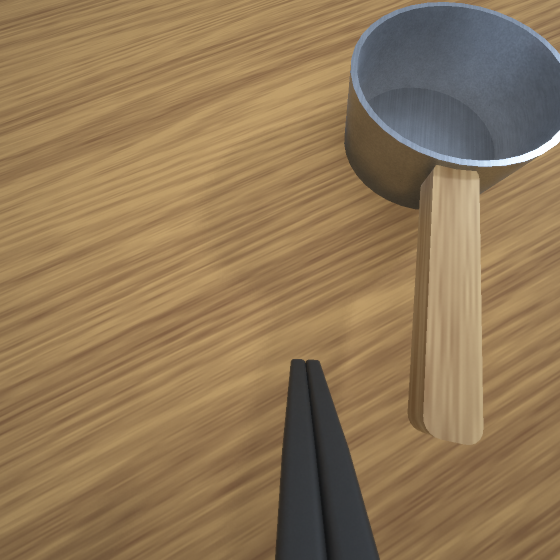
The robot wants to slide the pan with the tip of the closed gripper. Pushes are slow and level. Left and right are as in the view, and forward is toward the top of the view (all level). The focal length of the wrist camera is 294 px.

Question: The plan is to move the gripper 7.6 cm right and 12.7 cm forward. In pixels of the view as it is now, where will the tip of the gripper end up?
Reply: [440, 117]

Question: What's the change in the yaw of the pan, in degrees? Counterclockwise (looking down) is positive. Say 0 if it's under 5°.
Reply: 0
